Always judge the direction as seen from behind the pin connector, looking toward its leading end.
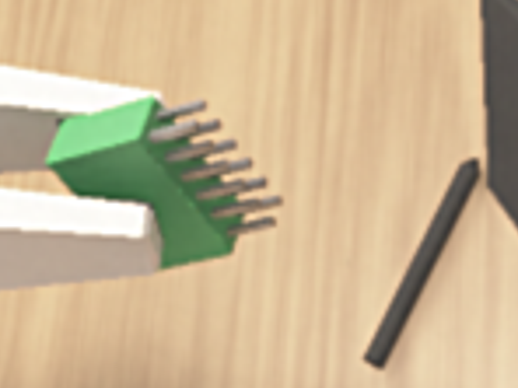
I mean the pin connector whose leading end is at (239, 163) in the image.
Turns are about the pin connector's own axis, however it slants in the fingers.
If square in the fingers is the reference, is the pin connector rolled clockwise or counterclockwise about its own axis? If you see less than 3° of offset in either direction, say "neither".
Counterclockwise
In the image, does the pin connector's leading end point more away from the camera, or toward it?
Toward
